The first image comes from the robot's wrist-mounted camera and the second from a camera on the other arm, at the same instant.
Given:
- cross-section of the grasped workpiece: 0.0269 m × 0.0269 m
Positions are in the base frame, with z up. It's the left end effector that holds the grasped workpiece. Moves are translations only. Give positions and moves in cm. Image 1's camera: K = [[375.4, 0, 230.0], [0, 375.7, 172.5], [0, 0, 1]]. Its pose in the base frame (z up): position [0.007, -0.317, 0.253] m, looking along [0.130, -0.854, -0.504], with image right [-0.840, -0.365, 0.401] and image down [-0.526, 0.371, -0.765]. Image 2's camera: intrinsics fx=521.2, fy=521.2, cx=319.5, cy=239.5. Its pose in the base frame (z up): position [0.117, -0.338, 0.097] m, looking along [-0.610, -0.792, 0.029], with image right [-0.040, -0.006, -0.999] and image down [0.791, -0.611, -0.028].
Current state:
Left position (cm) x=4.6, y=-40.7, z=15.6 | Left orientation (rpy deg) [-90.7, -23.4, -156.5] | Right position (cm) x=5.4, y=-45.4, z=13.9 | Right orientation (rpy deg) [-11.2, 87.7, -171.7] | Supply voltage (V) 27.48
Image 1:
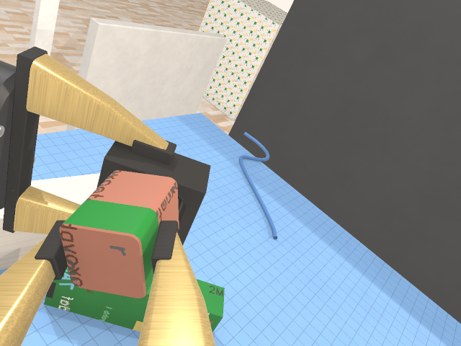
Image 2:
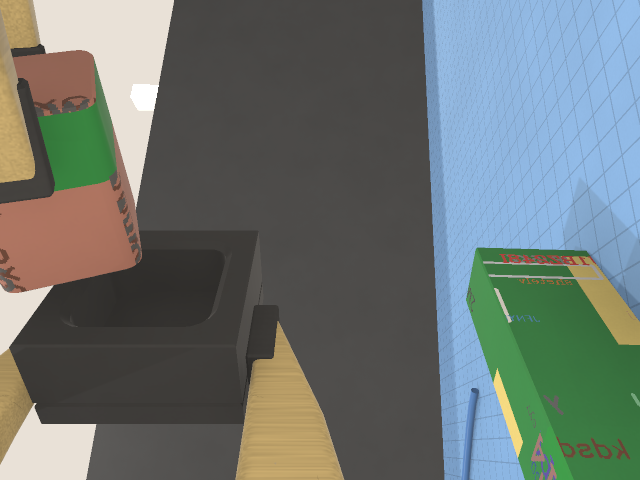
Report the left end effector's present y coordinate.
-40.7 cm
